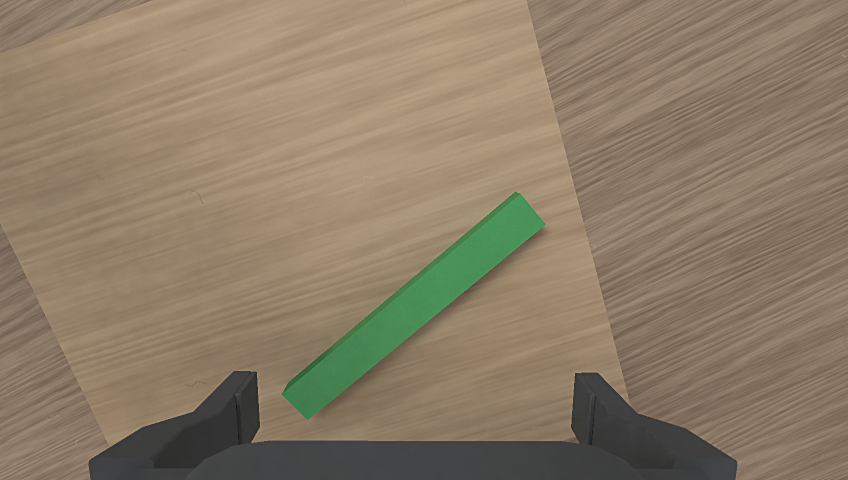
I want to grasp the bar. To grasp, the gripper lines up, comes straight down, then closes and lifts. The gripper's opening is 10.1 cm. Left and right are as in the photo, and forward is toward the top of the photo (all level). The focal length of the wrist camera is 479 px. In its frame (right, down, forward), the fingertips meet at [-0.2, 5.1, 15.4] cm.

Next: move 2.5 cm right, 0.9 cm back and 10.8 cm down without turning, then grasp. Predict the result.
A finger hits the bar on the way in.

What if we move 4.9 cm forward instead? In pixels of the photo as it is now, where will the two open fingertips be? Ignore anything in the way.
[248, 250] and [581, 253]

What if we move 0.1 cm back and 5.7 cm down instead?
[301, 335] and [531, 336]

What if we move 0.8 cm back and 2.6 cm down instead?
[282, 382] and [549, 383]

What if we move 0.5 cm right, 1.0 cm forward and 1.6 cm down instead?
[286, 348] and [574, 349]

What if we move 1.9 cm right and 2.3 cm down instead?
[330, 367] and [603, 368]

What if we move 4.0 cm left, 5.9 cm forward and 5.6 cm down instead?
[197, 199] and [442, 201]

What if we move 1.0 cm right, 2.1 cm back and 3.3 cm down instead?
[314, 406] and [568, 407]

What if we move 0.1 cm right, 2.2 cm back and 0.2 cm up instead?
[263, 465] and [572, 465]
